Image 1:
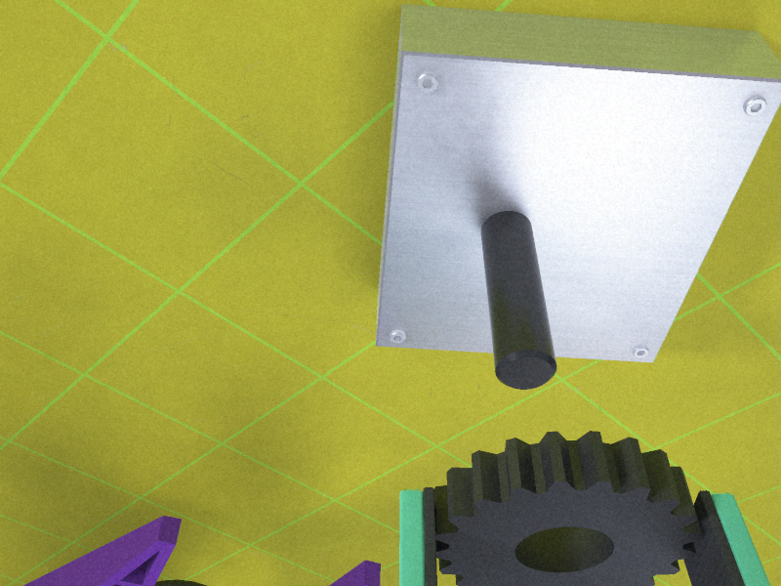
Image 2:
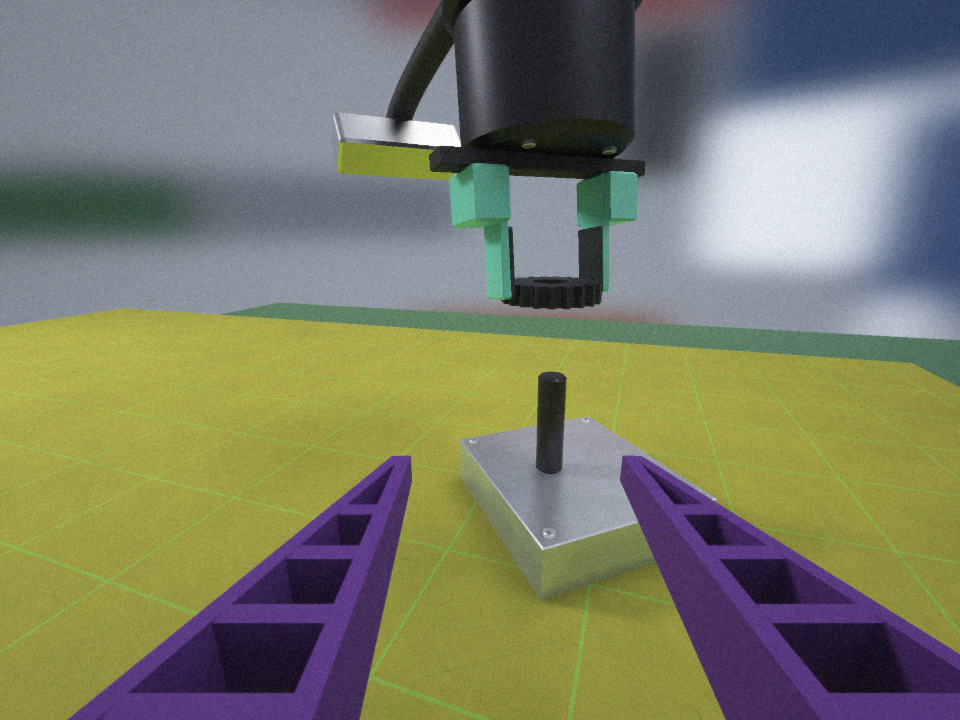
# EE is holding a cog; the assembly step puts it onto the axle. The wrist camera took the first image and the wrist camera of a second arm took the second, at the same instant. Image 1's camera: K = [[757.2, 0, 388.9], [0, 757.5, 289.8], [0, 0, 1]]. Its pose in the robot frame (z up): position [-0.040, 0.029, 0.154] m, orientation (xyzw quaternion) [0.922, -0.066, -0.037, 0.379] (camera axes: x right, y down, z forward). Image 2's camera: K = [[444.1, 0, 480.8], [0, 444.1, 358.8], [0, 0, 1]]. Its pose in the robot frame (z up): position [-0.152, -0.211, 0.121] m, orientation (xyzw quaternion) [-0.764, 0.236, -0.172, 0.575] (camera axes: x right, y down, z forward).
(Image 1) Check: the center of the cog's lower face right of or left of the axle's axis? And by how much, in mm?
1.9 mm right
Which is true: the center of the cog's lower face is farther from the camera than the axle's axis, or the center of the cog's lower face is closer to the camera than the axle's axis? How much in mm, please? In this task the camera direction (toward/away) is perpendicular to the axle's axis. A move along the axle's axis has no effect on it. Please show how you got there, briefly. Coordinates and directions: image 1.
Image 1: leading end at [556, 503], axle at [526, 373]
Image 2: leading end at [550, 301], axle at [552, 375]
Let g be the gap along the axis, d the offset away from image 1's camera, and s the offset to the right in image 1
s ≈ 1.9 mm
In image 1 it looks 20.4 mm out along the axis: 0.78 g + 0.62 d - 0.01 s = 20.4
In image 2 it looks 29.4 mm out along the axis: 0.95 g - 0.21 d + 0.23 s = 29.4
Solving: g = 29.5 mm, d = -4.2 mm
=> 4.2 mm closer
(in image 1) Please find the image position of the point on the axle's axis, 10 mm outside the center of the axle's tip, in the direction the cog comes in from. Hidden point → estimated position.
[532, 417]
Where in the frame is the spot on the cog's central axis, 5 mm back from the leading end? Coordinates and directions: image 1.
[561, 533]
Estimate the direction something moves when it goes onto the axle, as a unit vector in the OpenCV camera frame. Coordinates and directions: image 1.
[0.02, -0.70, 0.71]
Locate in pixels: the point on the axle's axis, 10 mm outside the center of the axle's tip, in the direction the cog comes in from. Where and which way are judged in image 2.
[553, 351]
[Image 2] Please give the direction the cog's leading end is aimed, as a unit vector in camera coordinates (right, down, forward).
[0.01, 0.96, 0.28]
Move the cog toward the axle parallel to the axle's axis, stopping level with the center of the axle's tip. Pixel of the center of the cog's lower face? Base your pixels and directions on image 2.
[547, 371]
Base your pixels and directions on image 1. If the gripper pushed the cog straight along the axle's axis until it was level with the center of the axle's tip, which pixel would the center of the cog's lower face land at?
[534, 357]
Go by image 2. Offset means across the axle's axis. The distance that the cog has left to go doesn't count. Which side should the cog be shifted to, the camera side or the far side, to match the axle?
The camera side, 4.3 mm.
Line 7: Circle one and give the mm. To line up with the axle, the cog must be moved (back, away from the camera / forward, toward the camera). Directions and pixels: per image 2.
Forward, toward the camera, 4.3 mm
